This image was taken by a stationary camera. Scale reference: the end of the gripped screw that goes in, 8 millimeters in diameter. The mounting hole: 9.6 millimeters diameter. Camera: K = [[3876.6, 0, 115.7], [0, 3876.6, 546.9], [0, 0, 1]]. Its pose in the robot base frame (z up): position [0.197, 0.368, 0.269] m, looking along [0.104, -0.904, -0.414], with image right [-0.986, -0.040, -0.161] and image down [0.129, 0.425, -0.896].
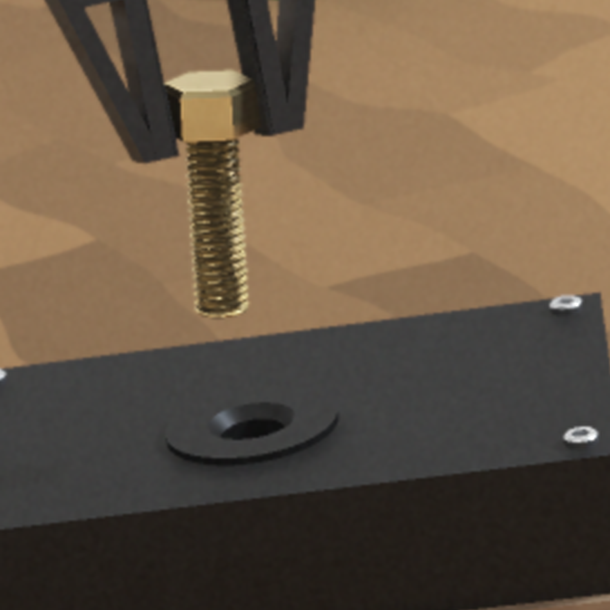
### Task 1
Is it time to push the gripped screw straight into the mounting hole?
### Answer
Not yet. Tilt the gripped screw's rear end 6° to the left and 3° toward the viewer, pivoting on its leading end. Shift the gripped screw 1.6 mm to the right and 3.8 mm away from the viewer. Then push it straight in.
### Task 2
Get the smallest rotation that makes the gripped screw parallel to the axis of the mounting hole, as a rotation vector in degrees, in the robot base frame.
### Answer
[-4, 5, 0]
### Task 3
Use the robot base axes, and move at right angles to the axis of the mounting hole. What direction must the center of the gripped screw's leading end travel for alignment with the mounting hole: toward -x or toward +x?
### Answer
-x
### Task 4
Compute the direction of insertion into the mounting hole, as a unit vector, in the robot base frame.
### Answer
[0.00, 0.00, -1.00]
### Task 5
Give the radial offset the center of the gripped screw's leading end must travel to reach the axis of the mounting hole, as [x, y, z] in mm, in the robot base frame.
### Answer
[-1.3, -3.9, 0.0]
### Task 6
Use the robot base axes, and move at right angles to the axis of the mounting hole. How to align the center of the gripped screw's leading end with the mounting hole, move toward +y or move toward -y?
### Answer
-y
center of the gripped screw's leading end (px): (221, 310)
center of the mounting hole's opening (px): (251, 420)
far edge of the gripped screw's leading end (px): (220, 302)
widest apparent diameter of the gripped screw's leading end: 53 px
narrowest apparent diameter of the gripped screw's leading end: 16 px
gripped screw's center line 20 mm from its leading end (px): (214, 177)
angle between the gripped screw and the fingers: 15°
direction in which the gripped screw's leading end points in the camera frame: [0.07, 0.93, 0.37]
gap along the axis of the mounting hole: 19.6 mm
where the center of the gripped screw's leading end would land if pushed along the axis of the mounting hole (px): (241, 432)
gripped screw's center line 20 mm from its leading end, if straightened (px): (201, 181)
